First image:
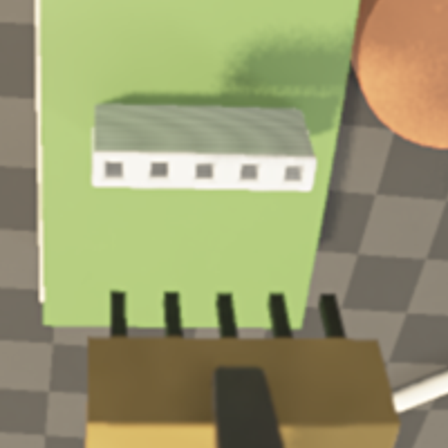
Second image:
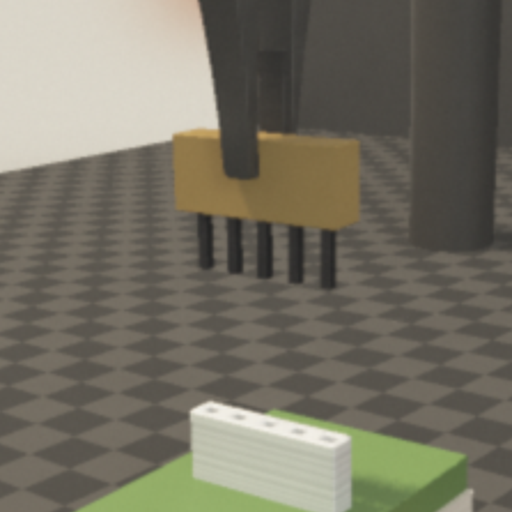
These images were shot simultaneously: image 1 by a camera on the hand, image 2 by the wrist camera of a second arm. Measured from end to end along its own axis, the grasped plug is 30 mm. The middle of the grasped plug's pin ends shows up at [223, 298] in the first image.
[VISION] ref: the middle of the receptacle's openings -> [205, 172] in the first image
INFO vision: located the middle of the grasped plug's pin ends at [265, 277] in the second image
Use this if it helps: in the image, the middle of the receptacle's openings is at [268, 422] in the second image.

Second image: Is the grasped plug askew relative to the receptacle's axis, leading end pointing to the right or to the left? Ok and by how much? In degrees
0°

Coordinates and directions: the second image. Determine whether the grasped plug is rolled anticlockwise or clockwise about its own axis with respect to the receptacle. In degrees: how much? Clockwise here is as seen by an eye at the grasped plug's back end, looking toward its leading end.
0°

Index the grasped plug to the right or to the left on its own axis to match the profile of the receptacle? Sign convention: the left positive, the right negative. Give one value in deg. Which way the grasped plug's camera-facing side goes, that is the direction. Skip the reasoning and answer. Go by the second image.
0

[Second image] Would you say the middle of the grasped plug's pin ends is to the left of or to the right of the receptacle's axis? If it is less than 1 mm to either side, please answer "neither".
neither
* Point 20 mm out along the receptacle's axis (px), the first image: [215, 243]
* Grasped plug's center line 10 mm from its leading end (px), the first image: [229, 343]
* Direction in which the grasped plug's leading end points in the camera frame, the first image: [0.00, -0.64, 0.77]
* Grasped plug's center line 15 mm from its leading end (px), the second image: [264, 208]
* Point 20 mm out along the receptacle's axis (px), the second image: [266, 336]
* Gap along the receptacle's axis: 33.1 mm
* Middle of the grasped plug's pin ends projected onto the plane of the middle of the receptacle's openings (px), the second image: [268, 423]
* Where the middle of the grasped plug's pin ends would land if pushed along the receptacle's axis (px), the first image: [205, 173]

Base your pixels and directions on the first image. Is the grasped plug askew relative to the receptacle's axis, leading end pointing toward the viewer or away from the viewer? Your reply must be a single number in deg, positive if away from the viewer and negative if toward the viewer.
0
